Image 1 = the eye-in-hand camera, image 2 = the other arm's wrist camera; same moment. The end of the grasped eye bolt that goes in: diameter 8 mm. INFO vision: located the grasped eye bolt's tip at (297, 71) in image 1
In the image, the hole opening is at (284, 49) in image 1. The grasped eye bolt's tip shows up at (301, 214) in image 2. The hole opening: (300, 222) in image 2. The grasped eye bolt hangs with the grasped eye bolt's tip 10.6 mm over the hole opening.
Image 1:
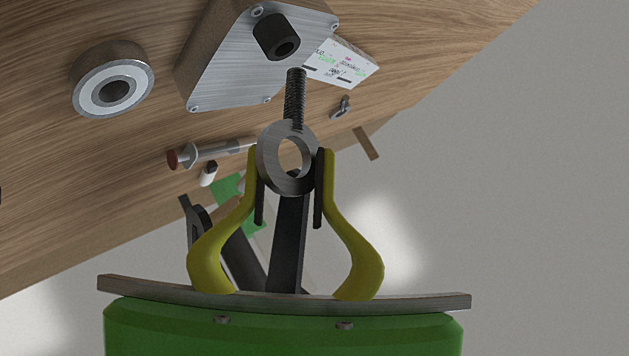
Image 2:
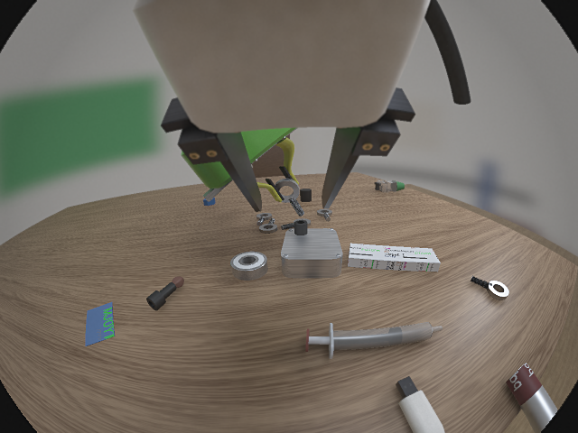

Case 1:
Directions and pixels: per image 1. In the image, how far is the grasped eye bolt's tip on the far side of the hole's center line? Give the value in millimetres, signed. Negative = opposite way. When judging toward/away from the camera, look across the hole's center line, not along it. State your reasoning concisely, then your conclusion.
Image 1: tip at (297, 71), hole at (284, 49)
Image 2: tip at (301, 214), hole at (300, 222)
Let g be the gap along the axis, d the offset away from image 1's camera, and s the offset to the right in image 1
s ≈ -0.6 mm
In image 1 it looks 10.1 mm out along the axis: 0.87 g + 0.5 d = 10.1
In image 2 it looks 1.2 mm across the axis (right is positive): 0.81 d + 0.59 s = 1.2
Solving: g = 10.5 mm, d = 1.9 mm
Answer: 1.9
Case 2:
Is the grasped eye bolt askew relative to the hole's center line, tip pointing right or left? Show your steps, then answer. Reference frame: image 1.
Tip at (297, 71)
30 mm back along its center line: (291, 144)
If it were straight, that would be at (336, 135)
The difference has a component of 41.9 px left
At about 2.78 px/mm, that's 41.9 / 2.78 = 15.1 mm
Its back end leans asin(15.1 / 30) = 30° that way, so its tip points right
Answer: right
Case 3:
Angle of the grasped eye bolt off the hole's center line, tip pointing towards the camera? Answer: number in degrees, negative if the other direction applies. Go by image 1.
-12
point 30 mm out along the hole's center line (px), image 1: (322, 109)
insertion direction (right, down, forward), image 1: [-0.49, -0.86, 0.13]
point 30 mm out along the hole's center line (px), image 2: (300, 197)
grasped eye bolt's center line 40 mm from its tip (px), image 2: (284, 187)
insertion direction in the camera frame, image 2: [0.04, 0.94, 0.33]
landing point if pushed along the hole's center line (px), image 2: (301, 222)
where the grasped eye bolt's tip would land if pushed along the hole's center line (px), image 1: (284, 52)
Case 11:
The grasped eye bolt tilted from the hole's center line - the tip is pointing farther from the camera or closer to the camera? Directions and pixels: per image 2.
farther
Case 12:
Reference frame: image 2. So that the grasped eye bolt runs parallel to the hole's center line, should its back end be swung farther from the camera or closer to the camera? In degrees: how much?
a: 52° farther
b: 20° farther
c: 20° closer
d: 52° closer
b
